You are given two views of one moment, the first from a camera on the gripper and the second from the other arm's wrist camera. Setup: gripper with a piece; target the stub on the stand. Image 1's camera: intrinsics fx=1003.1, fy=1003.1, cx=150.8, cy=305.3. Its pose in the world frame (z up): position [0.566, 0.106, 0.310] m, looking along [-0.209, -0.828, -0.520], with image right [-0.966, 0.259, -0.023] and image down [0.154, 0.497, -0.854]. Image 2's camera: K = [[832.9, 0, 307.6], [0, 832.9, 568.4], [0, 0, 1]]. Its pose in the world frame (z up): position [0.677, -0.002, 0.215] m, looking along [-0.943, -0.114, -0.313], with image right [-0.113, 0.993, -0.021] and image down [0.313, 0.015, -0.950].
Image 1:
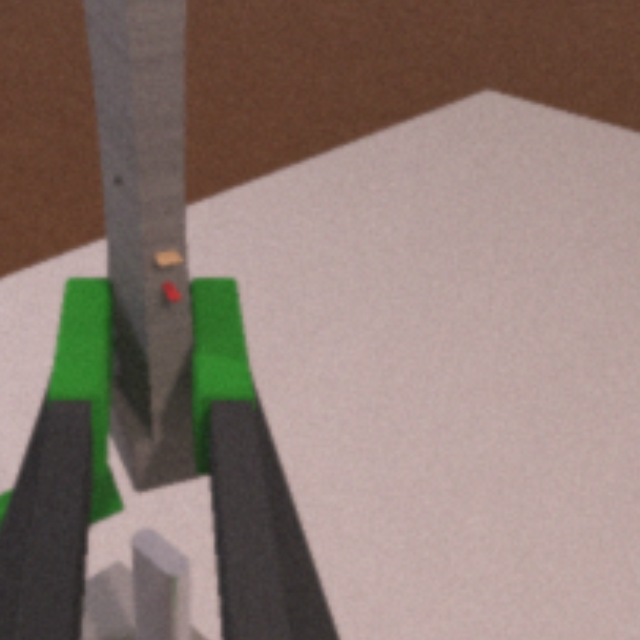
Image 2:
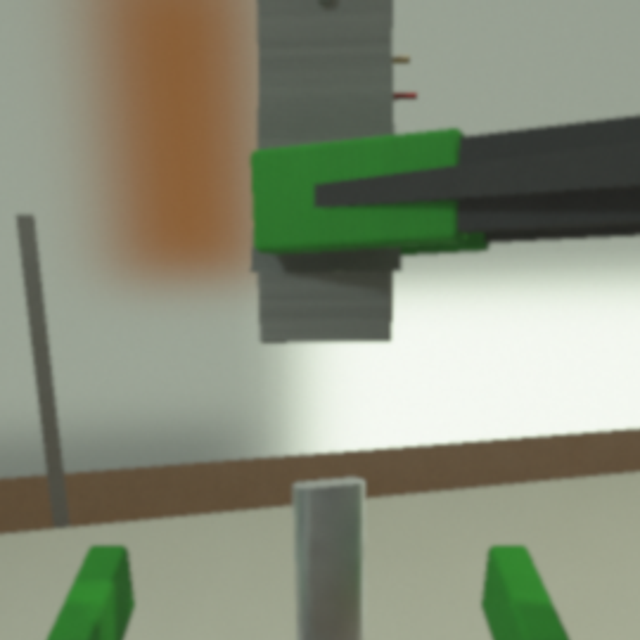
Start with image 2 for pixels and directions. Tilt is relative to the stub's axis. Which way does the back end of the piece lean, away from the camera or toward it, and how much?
Toward the camera, 2 degrees.
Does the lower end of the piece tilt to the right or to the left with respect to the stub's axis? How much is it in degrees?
1° left
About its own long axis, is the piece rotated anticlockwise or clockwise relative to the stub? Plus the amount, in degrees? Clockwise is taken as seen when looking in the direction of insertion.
22° clockwise
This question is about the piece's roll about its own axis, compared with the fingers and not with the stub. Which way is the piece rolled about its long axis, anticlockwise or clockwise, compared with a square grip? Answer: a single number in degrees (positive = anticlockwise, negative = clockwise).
17
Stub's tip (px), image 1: (160, 551)
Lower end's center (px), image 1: (156, 442)
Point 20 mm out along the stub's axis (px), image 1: (158, 461)
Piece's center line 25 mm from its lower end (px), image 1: (148, 310)
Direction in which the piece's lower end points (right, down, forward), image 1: [0.05, 0.84, 0.54]
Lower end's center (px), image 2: (327, 339)
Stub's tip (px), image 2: (328, 482)
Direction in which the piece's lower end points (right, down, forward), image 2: [0.01, 0.94, 0.34]
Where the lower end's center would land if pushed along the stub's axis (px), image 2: (329, 483)
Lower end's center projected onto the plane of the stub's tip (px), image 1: (159, 552)
